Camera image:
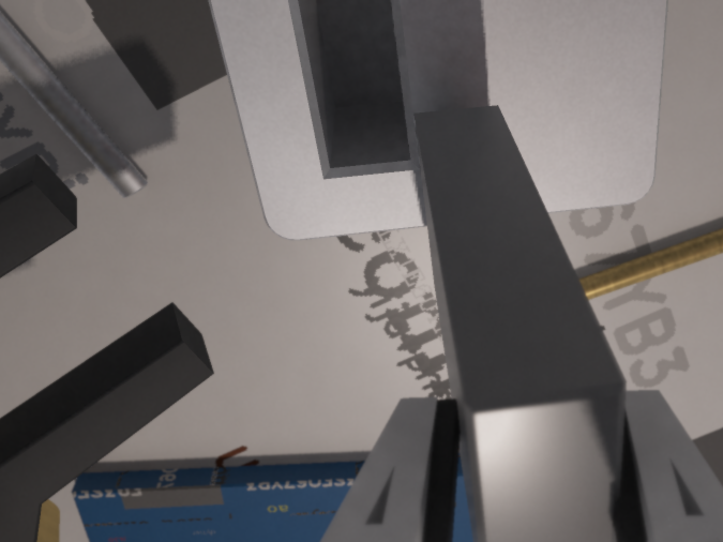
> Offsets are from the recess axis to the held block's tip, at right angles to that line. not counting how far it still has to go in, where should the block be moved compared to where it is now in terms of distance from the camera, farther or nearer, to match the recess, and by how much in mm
nearer, 20.9 mm

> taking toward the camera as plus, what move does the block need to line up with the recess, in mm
+20.9 mm

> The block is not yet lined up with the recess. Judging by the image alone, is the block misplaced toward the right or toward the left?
Toward the right
